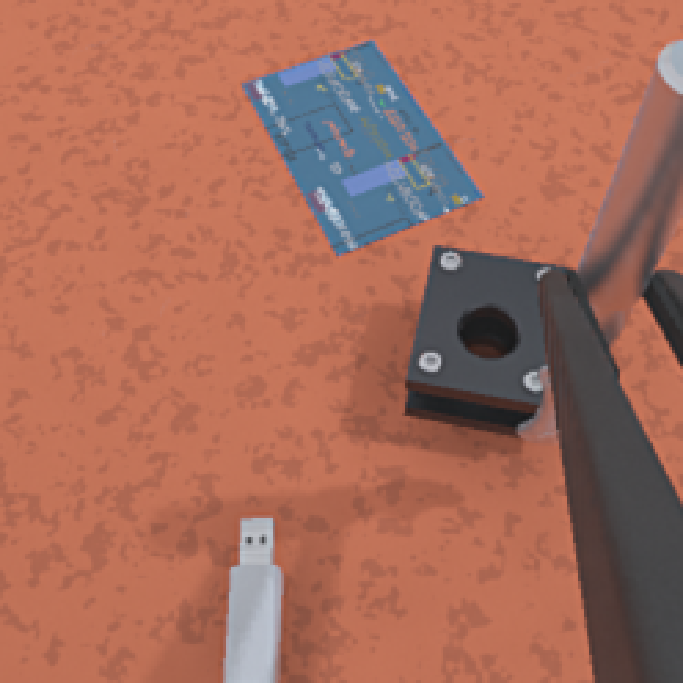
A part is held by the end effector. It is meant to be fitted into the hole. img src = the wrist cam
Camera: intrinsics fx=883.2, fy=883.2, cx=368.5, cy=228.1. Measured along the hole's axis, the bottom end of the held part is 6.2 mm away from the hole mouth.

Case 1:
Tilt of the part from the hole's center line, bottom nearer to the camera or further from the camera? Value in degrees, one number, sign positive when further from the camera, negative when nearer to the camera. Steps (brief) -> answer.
If it were straight, the part would be seen about 25° from end-on
It's seen about 26° from end-on
Its upper end leans 26 - 25 = 1° further from the camera, so its bottom points nearer to the camera
So: -1
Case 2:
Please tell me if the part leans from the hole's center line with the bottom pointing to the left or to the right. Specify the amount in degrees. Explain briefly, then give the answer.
Bottom at [540, 433]
50 mm back along its center line: [588, 328]
If it were straight, that would be at [578, 328]
The difference has a component of 9.1 px to the right
At about 5.43 px/mm, that's 9.1 / 5.43 = 1.7 mm
Its upper end leans asin(1.7 / 50) = 2° that way, so its bottom points to the left
So: 2 degrees left
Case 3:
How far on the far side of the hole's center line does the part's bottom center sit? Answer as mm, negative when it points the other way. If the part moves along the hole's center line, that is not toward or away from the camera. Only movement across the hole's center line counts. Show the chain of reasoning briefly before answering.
Bottom at [540, 433], hole at [489, 330]
Gap along the axis ≈ 6.2 mm
Pushed straight in, it lands at [537, 444]
Its miss has a component of 95.2 px nearer to the camera
Scale that way ≈ 3.56 px/mm
Offset = 95.2 / 3.56 = 26.7 mm
So: -26.7
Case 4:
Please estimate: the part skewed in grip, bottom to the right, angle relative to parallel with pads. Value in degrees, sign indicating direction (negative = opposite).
-2
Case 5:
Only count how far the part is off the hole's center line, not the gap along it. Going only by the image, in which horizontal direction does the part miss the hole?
Rightward
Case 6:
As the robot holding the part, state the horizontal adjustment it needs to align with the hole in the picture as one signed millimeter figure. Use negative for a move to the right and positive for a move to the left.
+18.6 mm
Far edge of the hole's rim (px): [496, 306]
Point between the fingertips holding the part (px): [606, 279]
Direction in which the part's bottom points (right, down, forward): [-0.02, 0.59, 0.81]
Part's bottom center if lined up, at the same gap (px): [491, 318]
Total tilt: 2 degrees
